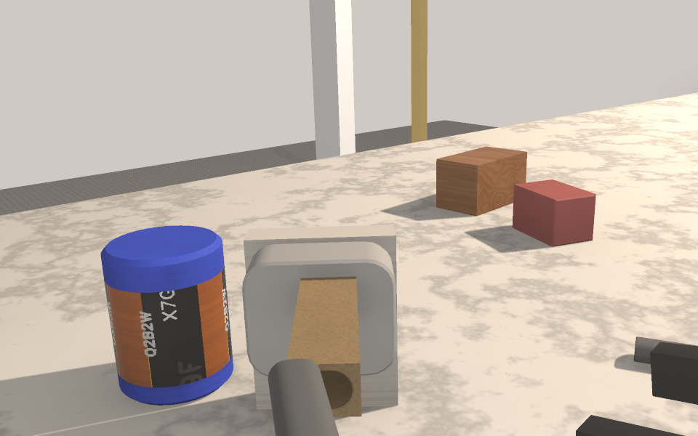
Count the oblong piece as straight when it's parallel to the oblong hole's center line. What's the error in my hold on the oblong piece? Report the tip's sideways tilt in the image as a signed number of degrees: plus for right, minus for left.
-10°
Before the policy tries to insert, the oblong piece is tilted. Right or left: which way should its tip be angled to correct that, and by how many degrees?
Right, 10 degrees
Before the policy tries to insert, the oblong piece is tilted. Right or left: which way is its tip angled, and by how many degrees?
Left, 10 degrees
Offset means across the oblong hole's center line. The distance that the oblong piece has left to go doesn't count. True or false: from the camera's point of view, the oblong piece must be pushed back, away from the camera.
True
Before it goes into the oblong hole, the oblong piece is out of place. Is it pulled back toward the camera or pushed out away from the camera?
Pulled back
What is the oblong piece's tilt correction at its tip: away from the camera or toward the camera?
The tip needs 2° toward the camera.
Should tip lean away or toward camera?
toward
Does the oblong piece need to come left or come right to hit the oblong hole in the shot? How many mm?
Right, 7.4 mm
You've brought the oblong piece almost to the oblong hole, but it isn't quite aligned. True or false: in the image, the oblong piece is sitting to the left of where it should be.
True
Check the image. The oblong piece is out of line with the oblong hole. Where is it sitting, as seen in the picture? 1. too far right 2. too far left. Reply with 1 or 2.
2
